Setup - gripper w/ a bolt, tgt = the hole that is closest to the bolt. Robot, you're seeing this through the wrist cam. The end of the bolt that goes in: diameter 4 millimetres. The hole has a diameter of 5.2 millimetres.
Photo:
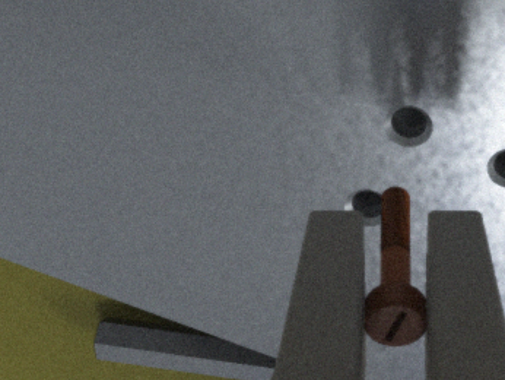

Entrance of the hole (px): [408, 126]
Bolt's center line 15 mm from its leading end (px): [395, 270]
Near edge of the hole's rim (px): [411, 111]
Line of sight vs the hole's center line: 33°
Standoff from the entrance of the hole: 11.6 mm
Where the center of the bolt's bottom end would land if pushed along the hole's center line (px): [404, 150]
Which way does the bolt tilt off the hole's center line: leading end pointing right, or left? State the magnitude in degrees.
7° left
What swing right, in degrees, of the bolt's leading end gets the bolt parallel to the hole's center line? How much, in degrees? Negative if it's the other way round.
+7
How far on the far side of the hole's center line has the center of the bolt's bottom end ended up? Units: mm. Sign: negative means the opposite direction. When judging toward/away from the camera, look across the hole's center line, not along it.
+4.1
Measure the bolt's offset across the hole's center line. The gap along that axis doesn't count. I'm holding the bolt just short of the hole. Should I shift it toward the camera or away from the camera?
I should shift it toward the camera.
